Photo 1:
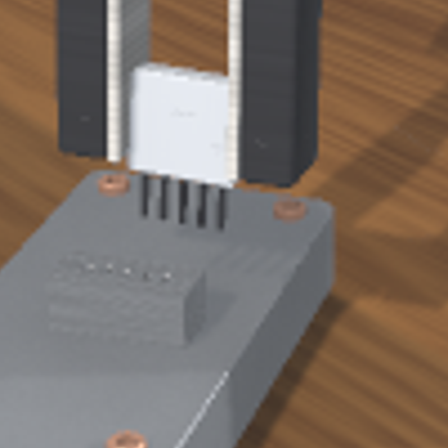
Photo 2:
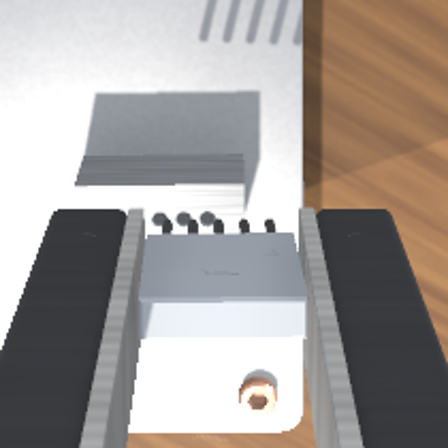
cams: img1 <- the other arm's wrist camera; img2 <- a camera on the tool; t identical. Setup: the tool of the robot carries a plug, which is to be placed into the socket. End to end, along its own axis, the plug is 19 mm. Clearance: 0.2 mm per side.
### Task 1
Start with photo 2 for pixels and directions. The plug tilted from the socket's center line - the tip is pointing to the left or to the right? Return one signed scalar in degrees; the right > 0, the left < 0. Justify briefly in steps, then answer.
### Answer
Tip at (218, 223)
10 mm back along its center line: (220, 267)
If it were straight, that would be at (217, 280)
The difference has a component of 2.6 px to the right
At about 11.14 px/mm, that's 2.6 / 11.14 = 0.2 mm
Its rear end leans asin(0.2 / 10) = 1° that way, so its tip points to the left
Answer: -1
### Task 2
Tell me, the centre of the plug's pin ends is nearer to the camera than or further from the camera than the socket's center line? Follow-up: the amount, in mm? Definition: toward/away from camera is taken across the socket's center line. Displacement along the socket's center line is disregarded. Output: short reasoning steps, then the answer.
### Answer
Photo 2: tip at (218, 223), socket at (159, 219)
Photo 1: tip at (182, 222), socket at (126, 273)
Let g be the gap along the axis, d the offset away from photo 2's camera, and s the offset to the right in photo 2
s ≈ 6.0 mm
In photo 2 it looks -0.4 mm out along the axis: 0.49 g + 0.87 d - 0.05 s = -0.4
In photo 1 it looks 5.9 mm out along the axis: 0.88 g - 0.42 d - 0.23 s = 5.9
Solving: g = 6.5 mm, d = -3.8 mm
Answer: 3.8 mm nearer
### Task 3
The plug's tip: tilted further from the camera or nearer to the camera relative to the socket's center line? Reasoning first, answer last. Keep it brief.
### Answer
If it were straight, the plug would be seen about 29° from end-on
It's seen about 22° from end-on
Its rear end leans 29 - 22 = 7° nearer to the camera, so its tip points further from the camera
Answer: further
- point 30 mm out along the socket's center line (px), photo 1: (118, 51)
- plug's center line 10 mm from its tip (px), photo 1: (186, 146)
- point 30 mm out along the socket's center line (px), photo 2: (133, 414)
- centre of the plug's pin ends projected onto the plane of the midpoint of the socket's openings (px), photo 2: (219, 192)
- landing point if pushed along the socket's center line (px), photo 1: (183, 269)
